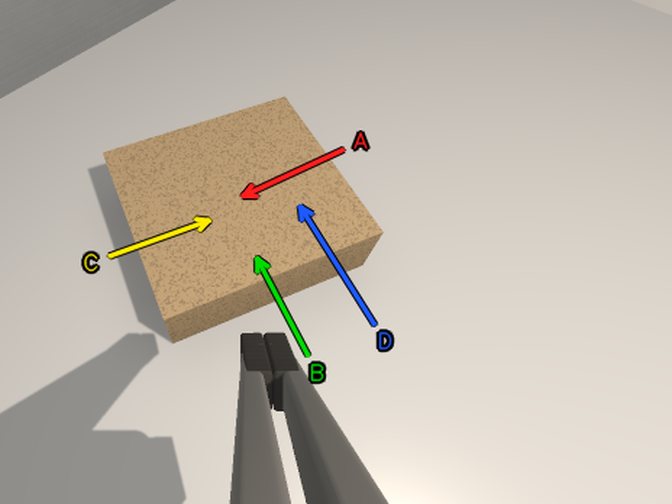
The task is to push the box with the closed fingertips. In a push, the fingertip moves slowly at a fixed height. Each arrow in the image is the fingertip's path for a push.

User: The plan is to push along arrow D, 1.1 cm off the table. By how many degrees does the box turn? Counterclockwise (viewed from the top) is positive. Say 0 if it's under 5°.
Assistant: 24
